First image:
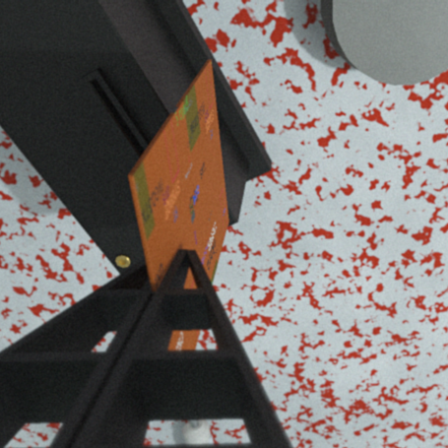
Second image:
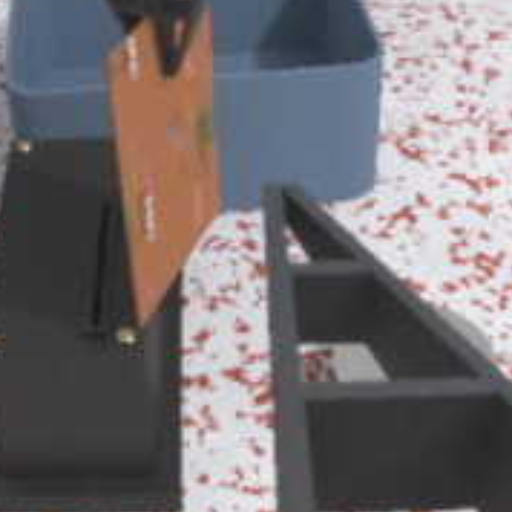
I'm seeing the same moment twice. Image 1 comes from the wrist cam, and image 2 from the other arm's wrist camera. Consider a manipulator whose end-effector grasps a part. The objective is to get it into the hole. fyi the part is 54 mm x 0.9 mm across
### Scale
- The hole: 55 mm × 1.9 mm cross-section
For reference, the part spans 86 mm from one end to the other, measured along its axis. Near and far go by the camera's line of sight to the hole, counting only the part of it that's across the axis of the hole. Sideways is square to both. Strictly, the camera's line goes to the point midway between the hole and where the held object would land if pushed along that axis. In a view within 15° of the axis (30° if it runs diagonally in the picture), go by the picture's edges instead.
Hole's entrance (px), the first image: [145, 159]
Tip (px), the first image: [219, 146]
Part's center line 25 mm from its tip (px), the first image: [207, 178]
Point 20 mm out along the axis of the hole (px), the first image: [130, 184]
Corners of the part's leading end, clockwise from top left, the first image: [208, 63], [211, 63], [228, 217], [226, 217]
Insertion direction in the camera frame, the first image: [-0.04, -0.53, 0.85]
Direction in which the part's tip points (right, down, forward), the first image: [-0.02, -0.54, 0.84]
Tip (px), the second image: [181, 266]
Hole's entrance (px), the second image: [101, 259]
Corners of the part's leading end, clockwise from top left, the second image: [215, 213], [218, 213], [143, 325], [141, 324]
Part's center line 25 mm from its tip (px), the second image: [175, 199]
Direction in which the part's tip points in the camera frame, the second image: [0.02, 0.76, 0.64]
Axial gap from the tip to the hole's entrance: 2 mm
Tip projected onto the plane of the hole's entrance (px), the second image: [181, 271]
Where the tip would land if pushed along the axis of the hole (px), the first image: [220, 144]
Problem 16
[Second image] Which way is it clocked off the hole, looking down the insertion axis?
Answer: Clockwise
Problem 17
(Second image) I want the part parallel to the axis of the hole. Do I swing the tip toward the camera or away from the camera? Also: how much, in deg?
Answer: 0°
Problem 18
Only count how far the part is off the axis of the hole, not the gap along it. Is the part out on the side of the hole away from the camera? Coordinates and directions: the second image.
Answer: No
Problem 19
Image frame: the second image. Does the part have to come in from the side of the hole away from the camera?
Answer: No
